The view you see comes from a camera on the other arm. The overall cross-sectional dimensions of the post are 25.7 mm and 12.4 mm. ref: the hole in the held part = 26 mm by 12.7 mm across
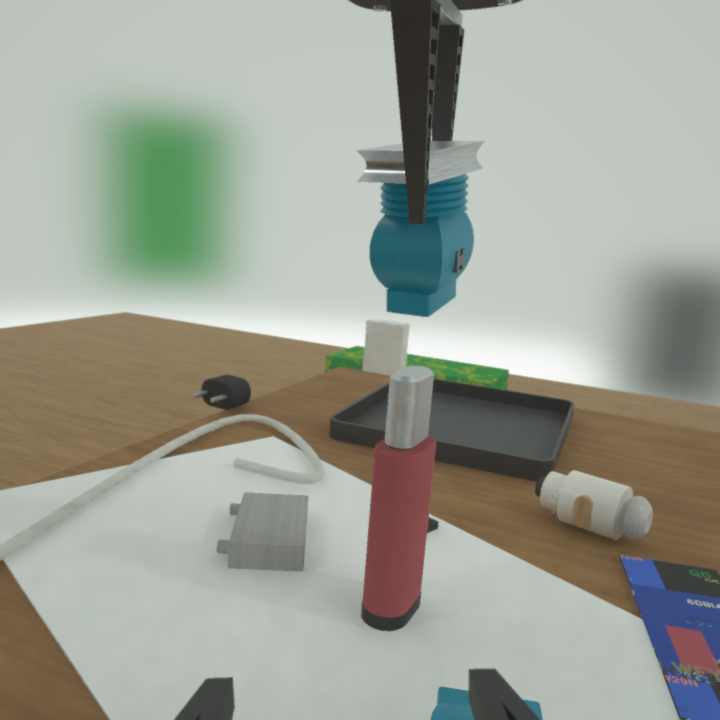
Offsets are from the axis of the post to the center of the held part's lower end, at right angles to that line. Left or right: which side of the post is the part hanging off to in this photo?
right

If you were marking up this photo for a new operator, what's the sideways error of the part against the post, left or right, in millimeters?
Right, 1.2 mm

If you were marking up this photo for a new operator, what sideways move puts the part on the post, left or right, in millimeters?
Left, 1.2 mm

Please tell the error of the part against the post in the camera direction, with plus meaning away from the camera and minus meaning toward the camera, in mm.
+4.0 mm

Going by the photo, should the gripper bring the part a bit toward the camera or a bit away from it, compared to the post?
A bit toward the camera, 4.0 mm.

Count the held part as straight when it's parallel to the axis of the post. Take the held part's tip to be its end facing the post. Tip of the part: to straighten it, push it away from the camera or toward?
Toward

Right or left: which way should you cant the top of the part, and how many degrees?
Right, 4 degrees
